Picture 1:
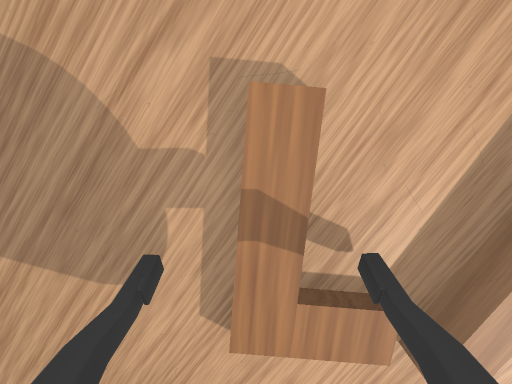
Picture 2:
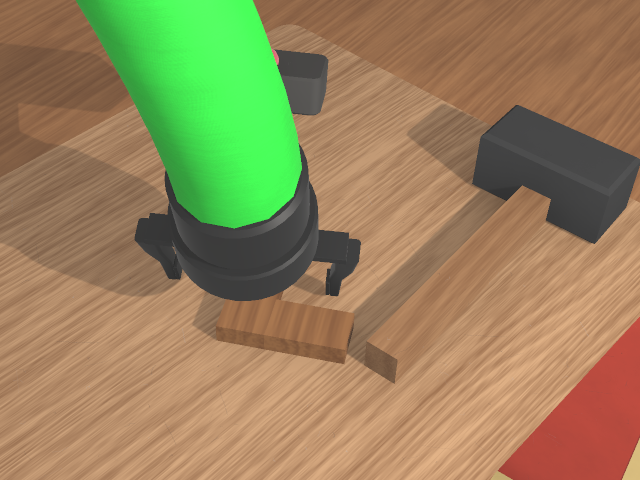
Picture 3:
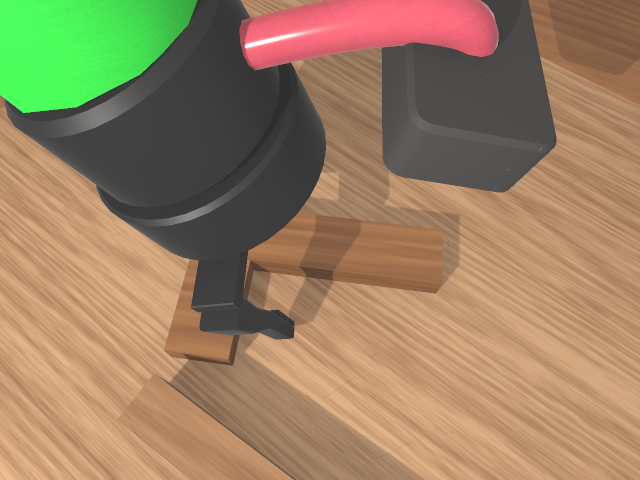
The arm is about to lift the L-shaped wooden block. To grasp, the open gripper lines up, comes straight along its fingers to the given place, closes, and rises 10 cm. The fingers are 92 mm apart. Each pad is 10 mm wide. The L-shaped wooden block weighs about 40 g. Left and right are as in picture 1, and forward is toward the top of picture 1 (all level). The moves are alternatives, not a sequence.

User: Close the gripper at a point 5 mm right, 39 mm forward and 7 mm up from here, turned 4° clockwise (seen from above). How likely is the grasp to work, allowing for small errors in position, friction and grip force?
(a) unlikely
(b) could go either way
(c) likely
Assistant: b

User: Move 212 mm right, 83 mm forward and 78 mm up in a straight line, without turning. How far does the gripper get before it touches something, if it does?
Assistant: All the way

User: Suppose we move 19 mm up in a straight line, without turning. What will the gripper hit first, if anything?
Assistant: Nothing

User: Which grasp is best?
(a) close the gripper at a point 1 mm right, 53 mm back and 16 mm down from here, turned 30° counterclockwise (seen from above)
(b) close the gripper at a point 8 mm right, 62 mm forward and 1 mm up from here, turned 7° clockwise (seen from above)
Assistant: (b)

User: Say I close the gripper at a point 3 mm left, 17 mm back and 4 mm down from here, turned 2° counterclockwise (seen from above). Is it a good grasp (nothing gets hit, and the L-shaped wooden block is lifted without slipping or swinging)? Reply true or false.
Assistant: false

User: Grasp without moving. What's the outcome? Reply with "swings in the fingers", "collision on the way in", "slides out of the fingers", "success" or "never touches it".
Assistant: success
